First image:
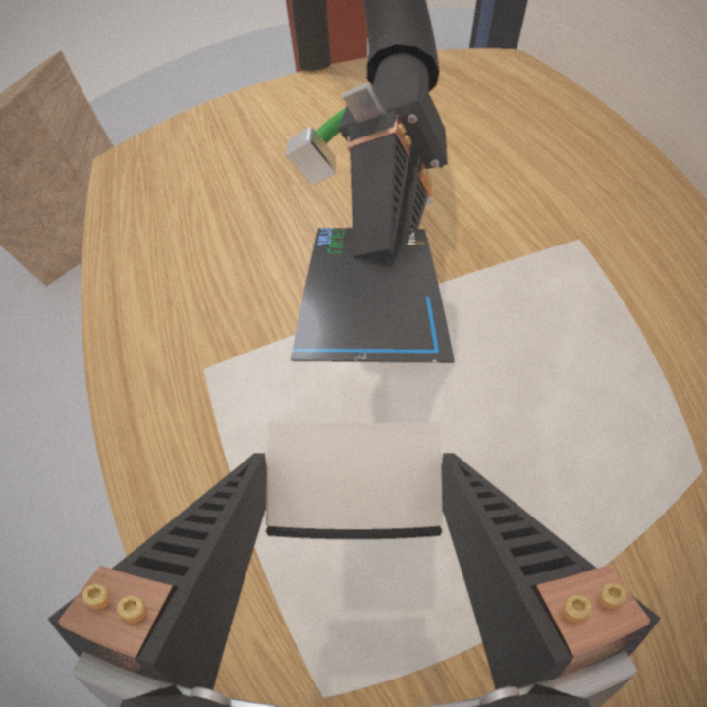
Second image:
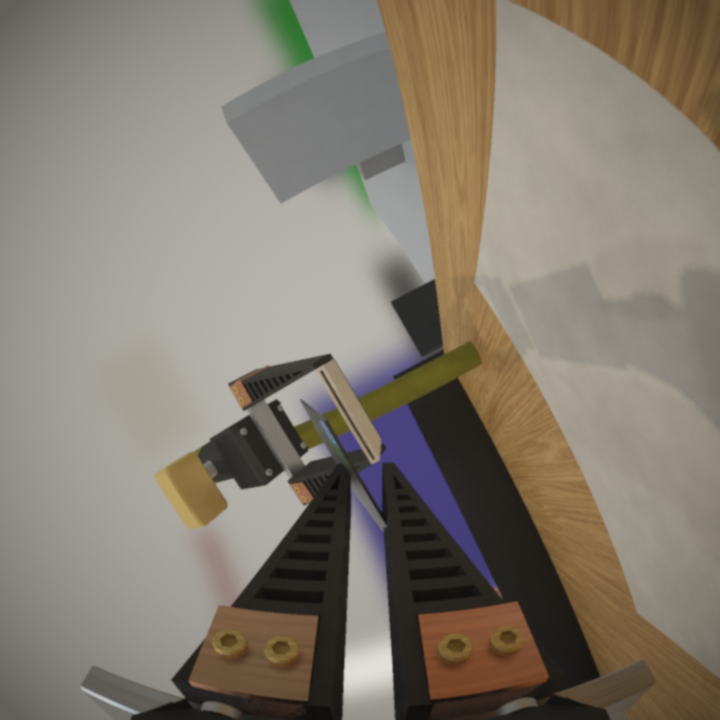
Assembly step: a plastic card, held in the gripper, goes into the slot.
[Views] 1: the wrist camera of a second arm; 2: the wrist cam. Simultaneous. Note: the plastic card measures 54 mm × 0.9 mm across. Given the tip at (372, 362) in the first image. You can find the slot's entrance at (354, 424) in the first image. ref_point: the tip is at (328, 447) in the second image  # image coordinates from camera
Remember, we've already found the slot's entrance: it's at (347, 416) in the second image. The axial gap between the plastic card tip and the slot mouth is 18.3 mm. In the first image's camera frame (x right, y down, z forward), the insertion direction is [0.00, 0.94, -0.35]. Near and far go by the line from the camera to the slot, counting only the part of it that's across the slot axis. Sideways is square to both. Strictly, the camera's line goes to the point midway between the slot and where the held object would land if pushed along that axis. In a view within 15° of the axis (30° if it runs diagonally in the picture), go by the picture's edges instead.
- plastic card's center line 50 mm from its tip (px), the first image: (372, 269)

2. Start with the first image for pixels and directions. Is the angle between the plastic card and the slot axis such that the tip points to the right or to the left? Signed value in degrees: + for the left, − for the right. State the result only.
+1

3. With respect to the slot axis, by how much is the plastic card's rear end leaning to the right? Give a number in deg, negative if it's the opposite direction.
+1

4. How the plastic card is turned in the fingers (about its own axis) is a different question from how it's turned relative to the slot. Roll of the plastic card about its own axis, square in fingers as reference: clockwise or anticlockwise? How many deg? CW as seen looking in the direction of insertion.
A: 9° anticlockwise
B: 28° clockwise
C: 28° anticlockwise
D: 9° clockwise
C
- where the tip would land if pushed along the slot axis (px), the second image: (334, 436)

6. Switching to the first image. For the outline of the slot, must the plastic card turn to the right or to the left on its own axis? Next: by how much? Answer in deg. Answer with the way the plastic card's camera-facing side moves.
right, 2°
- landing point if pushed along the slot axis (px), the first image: (373, 418)
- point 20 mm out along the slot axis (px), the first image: (354, 368)

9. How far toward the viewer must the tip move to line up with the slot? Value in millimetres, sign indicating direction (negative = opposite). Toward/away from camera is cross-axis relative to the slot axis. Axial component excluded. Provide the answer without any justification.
-12

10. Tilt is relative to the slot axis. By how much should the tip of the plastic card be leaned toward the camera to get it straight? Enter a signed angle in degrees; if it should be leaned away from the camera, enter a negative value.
-20°

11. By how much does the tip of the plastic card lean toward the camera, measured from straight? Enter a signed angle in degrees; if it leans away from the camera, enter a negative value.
20°
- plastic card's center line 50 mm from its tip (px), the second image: (349, 475)
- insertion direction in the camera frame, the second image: [0.08, -0.10, 0.99]

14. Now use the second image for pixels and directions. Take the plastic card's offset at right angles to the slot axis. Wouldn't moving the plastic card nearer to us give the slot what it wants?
Yes

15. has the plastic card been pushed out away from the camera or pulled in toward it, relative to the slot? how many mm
pushed out away from the camera, 13 mm
